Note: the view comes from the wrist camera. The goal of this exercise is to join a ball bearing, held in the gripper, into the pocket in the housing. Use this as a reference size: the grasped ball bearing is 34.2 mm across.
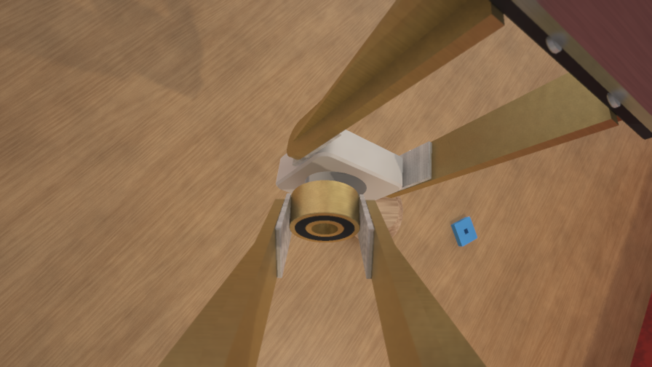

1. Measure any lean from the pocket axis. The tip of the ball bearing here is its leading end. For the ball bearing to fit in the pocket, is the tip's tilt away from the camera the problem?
Yes

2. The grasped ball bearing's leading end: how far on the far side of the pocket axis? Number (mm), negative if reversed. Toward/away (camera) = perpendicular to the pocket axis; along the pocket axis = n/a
-16.0

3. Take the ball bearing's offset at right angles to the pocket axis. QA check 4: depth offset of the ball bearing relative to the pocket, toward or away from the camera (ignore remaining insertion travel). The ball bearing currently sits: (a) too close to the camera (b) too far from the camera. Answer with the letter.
a

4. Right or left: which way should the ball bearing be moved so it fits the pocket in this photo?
right

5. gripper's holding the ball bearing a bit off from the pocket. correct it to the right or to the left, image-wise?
to the right

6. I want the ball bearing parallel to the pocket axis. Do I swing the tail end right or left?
left

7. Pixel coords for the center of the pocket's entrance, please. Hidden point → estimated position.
(335, 186)

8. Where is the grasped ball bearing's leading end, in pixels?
(325, 198)

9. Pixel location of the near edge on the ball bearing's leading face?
(326, 180)

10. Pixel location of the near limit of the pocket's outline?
(337, 171)

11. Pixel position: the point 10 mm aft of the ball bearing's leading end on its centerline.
(324, 216)

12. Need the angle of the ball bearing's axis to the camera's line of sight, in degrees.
60.4°

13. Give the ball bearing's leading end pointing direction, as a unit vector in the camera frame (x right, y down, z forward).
[0.02, -0.85, 0.52]

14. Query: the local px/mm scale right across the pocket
1.8

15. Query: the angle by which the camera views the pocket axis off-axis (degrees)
64.6°

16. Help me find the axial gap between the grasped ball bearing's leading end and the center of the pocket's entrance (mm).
15.1 mm

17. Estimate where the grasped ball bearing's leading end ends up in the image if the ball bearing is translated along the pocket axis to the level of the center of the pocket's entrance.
(328, 172)

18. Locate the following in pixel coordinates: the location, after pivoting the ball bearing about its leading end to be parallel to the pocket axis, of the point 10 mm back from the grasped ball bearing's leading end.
(322, 216)
